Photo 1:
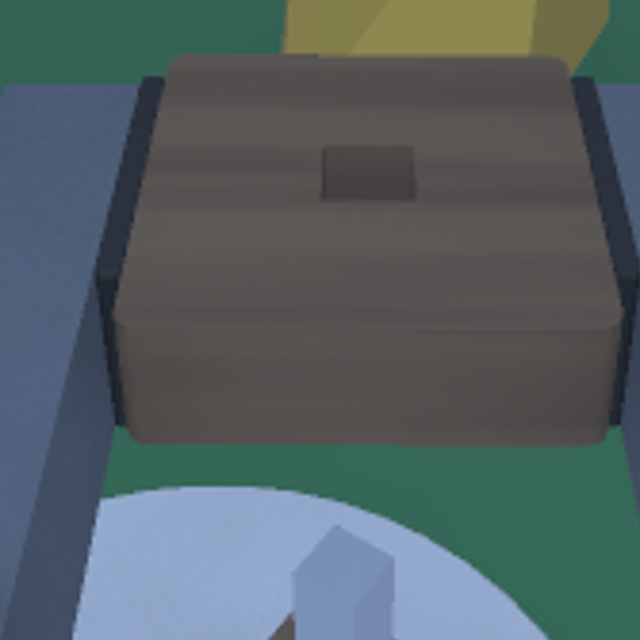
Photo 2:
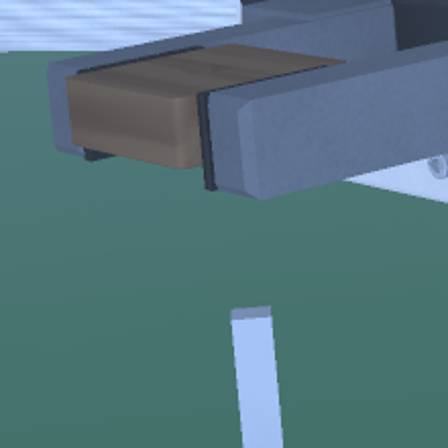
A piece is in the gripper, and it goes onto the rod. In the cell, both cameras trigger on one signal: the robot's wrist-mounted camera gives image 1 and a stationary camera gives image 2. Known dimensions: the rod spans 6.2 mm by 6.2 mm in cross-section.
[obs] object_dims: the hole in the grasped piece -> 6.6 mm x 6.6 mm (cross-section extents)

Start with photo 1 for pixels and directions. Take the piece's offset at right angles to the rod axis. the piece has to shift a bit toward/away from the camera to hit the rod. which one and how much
toward, 3.0 mm
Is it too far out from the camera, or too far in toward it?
Too far out from the camera, 3.0 mm.
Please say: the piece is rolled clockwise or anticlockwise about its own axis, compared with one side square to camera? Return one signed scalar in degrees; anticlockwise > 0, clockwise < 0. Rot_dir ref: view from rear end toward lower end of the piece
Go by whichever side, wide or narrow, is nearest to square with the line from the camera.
0
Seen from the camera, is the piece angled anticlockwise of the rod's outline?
Yes
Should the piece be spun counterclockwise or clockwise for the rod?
Clockwise
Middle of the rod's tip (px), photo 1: [343, 565]
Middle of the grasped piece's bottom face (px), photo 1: [367, 286]
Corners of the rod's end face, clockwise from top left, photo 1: [334, 524], [394, 557], [352, 609], [292, 573]
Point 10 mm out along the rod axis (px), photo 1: [342, 483]
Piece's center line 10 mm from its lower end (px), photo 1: [368, 179]
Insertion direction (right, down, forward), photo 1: [0.00, 0.85, 0.53]
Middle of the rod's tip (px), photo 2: [250, 313]
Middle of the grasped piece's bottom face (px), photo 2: [210, 137]
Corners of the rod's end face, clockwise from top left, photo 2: [230, 309], [270, 305], [271, 316], [231, 320]
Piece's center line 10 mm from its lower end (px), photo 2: [204, 73]
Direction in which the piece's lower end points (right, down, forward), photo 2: [0.10, 0.98, 0.15]
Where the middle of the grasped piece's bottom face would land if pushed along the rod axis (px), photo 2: [227, 315]
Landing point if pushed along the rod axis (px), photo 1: [367, 536]
